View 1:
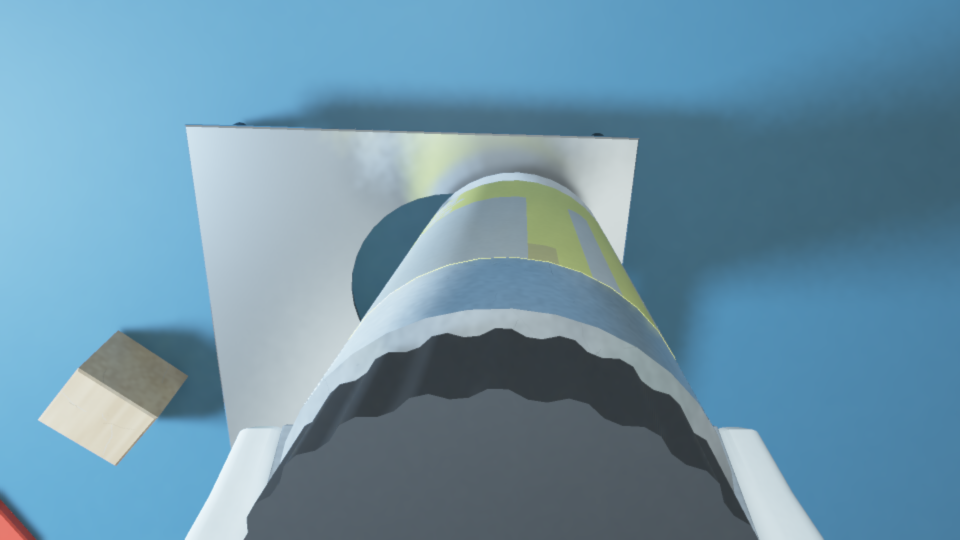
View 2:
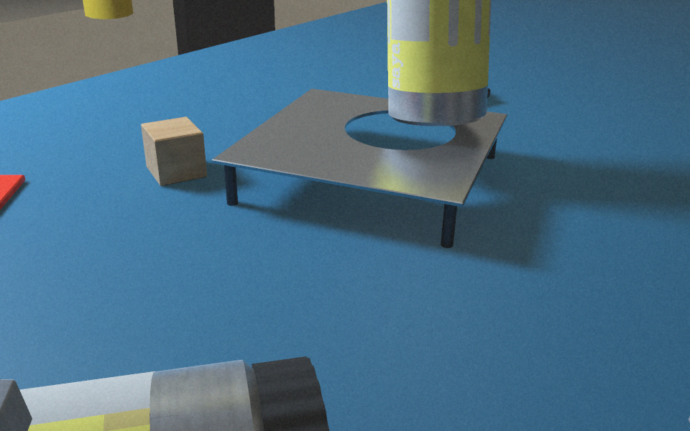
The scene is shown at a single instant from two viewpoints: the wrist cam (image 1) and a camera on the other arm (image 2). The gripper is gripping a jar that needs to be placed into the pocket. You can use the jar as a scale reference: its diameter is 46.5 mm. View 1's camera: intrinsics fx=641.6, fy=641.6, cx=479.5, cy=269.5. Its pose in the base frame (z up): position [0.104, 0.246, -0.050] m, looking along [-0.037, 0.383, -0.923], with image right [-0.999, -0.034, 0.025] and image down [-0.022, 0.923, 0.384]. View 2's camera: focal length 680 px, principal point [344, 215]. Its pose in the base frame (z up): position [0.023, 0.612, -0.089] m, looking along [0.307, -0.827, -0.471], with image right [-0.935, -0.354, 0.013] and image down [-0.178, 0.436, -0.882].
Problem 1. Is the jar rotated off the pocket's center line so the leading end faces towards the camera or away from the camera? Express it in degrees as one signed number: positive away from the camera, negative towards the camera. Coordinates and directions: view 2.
-7.7

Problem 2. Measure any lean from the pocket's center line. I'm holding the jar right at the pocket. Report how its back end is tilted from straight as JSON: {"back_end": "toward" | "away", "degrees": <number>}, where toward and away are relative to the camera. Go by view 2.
{"back_end": "away", "degrees": 7.7}

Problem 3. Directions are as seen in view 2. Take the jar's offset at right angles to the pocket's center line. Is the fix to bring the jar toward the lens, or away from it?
Toward the lens, 6 mm.

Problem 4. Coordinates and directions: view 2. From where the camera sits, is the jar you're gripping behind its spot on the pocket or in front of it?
Behind

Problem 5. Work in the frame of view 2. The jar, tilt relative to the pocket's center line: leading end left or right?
right

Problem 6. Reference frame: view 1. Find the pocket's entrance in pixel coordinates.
[452, 290]

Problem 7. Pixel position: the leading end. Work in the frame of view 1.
[513, 264]

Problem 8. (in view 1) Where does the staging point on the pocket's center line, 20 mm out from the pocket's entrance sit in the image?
[451, 325]

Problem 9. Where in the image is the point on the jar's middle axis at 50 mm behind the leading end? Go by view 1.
[509, 339]

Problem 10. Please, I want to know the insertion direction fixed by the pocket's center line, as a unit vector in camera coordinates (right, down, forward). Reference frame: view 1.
[-0.03, -0.38, 0.92]

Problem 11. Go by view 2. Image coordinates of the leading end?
[437, 116]

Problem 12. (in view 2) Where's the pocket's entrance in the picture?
[400, 128]

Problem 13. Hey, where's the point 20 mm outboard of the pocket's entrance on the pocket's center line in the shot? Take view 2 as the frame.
[402, 88]

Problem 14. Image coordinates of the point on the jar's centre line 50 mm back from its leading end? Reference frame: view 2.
[438, 7]

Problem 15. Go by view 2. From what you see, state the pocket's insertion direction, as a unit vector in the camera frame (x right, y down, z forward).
[-0.01, 0.88, 0.47]

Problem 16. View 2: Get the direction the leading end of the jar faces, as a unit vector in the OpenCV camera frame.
[0.03, 0.94, 0.34]

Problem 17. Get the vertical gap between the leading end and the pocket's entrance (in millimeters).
5 mm

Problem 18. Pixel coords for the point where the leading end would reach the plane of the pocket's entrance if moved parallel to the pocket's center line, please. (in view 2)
[436, 126]

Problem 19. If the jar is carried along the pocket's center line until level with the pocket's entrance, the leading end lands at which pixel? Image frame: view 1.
[512, 256]

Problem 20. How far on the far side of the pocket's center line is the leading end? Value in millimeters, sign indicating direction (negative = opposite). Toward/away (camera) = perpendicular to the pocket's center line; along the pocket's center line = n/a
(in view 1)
-8
